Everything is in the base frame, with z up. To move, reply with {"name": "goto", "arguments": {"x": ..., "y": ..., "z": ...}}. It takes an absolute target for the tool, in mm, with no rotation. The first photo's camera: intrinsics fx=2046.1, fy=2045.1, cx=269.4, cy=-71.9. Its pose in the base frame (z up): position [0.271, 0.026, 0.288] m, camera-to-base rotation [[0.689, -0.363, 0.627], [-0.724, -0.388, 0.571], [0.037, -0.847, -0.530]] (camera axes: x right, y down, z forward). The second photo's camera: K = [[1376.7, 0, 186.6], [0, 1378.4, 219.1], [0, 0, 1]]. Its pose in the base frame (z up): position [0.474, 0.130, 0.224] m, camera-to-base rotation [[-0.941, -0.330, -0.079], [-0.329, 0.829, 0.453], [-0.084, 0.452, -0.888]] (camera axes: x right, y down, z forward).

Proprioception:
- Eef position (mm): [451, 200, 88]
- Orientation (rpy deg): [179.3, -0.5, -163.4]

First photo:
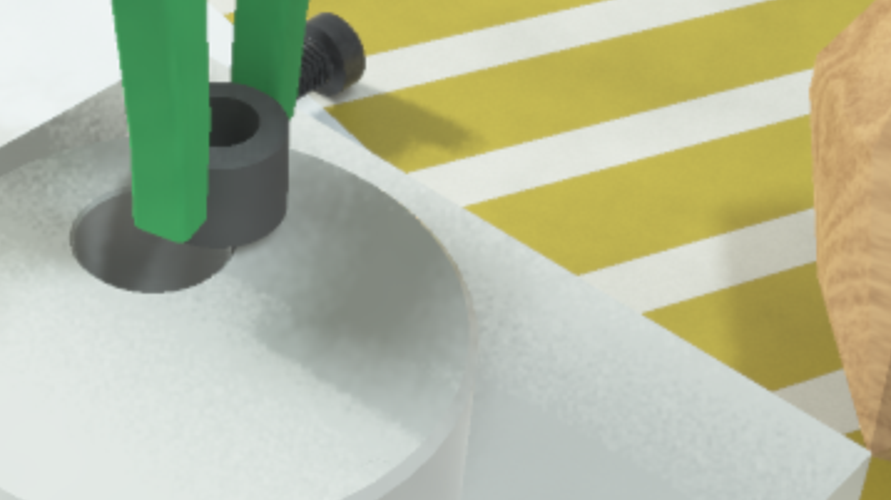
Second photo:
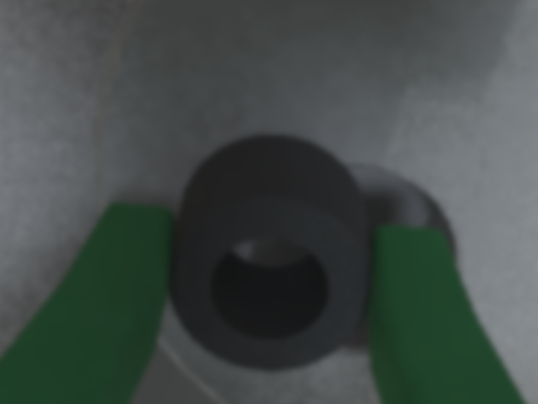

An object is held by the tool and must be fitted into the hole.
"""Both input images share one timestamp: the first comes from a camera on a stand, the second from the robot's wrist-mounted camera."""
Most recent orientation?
[179.3, -0.5, -163.4]
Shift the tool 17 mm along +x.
{"name": "goto", "arguments": {"x": 468, "y": 200, "z": 88}}
